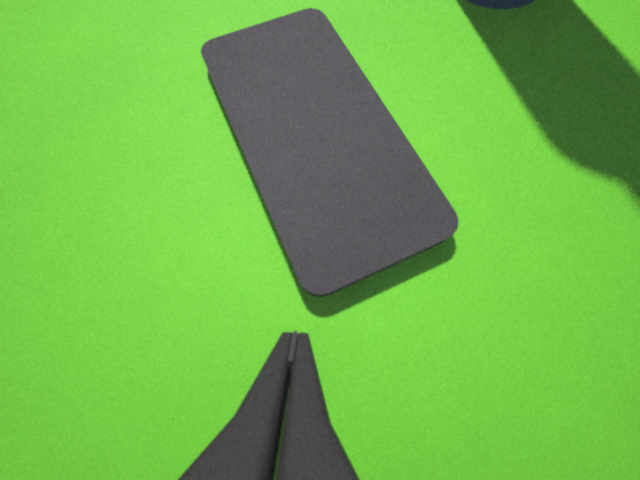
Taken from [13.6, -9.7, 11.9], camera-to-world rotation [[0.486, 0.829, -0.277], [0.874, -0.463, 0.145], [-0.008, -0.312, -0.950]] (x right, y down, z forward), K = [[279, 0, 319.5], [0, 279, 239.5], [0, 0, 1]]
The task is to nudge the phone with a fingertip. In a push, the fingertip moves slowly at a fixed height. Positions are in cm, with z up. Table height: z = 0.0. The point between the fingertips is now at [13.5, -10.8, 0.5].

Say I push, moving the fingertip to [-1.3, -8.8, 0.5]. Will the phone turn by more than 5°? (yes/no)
no
